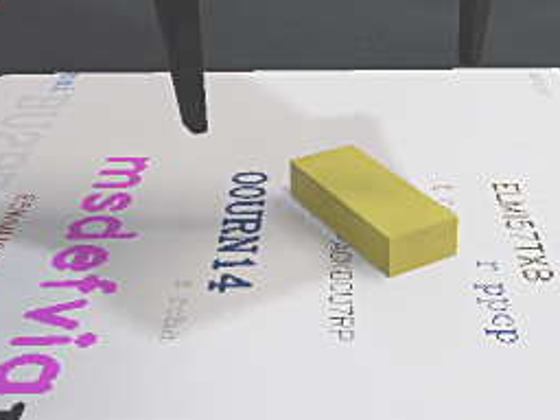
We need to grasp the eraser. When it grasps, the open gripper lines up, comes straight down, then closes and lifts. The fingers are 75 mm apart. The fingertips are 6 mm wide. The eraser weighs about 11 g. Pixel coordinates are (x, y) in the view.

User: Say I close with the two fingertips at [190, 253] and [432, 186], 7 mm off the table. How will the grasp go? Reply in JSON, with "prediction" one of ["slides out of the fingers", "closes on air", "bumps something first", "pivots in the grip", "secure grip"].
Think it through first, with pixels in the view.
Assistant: Way in: clear.
The fingers overlap it by 5 mm from their tips.
Width at the pads: 21 mm
Once gripped, the pads press on it head-on.
Weight: about 11 g
Center of mass: [368, 205], 1 mm horizontally from the middle of where it's gripped
The pads can hold that.
Answer: {"prediction": "secure grip"}
